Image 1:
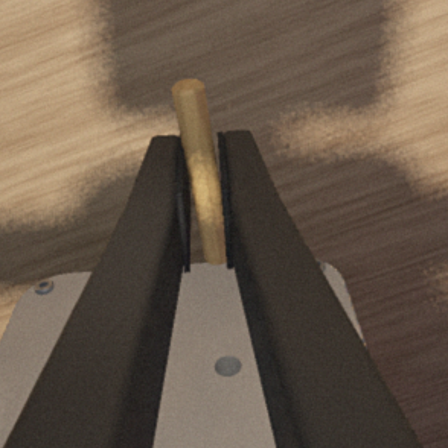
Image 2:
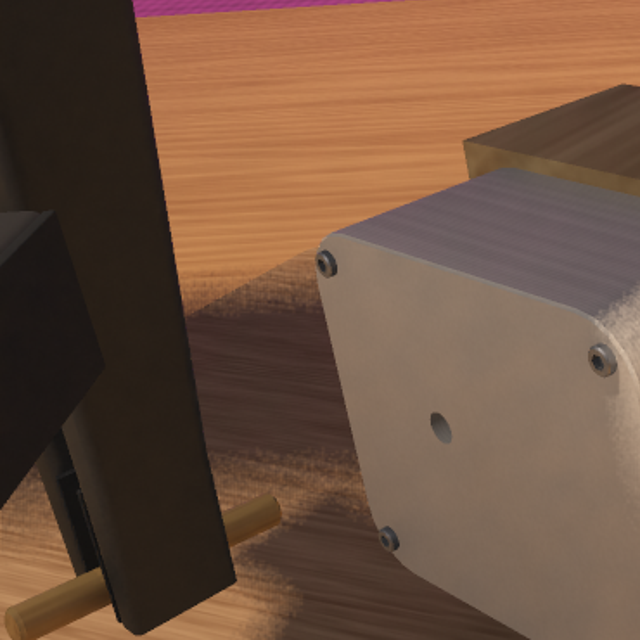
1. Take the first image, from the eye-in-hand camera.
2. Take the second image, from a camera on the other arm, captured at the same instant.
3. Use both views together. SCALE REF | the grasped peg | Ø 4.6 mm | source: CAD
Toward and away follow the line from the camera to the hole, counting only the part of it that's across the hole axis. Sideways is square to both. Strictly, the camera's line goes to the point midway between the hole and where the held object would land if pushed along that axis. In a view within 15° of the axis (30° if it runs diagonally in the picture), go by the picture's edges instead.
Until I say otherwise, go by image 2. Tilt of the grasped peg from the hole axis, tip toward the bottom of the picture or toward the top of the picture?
down
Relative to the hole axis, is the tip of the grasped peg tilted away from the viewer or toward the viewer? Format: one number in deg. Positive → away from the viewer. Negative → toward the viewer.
6.9
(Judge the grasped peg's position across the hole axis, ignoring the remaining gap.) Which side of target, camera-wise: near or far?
Near.
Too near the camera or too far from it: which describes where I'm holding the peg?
Too near the camera.
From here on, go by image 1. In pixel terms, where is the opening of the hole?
(227, 366)
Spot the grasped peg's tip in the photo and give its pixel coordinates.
(218, 257)
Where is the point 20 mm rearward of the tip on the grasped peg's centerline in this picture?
(200, 158)
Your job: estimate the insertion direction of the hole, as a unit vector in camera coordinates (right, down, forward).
[0.04, 0.90, 0.43]
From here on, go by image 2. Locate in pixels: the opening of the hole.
(441, 428)
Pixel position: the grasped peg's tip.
(273, 507)
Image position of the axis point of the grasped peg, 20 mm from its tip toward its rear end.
(122, 577)
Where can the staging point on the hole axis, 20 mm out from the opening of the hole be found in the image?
(317, 494)
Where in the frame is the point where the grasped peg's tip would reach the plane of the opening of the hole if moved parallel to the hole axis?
(440, 419)
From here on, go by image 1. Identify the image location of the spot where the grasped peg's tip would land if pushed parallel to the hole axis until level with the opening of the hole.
(226, 372)
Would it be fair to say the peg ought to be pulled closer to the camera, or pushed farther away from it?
pushed
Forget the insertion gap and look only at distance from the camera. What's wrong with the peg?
Too close to the camera.
